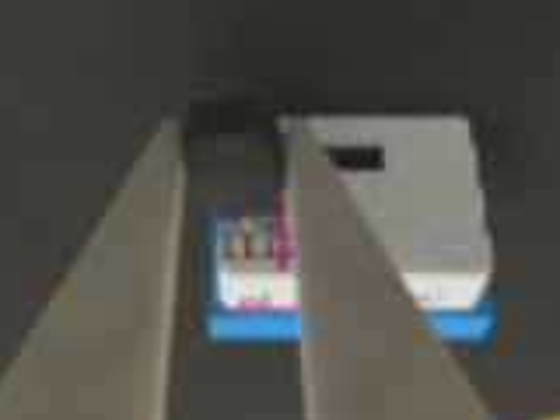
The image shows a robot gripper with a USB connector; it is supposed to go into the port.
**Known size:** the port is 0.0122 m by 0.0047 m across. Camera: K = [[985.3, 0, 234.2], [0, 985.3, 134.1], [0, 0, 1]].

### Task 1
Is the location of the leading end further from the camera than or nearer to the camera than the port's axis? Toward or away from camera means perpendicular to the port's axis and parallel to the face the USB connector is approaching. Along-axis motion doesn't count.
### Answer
nearer
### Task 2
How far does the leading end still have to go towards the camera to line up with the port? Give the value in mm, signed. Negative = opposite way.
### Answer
-13.2
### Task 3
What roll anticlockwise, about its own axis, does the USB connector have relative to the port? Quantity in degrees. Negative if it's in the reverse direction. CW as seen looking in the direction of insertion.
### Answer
0
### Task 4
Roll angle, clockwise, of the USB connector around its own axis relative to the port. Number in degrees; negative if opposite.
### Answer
0
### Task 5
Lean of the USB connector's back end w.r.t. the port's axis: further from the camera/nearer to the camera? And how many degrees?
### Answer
nearer, 1°
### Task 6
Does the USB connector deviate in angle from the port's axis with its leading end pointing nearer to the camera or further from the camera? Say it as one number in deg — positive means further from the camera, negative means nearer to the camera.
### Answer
1
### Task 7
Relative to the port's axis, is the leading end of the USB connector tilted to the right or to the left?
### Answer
right
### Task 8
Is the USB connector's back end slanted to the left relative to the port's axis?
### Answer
yes
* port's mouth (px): x=349, y=157
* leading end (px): x=249, y=208
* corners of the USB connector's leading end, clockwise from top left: x=217, y=200, x=282, y=195, x=283, y=217, x=216, y=221
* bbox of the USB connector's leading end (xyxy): [216, 195, 283, 221]
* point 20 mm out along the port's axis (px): x=359, y=96
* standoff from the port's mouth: 0.9 mm
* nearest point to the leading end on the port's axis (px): x=350, y=155
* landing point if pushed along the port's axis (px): x=249, y=211
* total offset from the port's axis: 21.9 mm
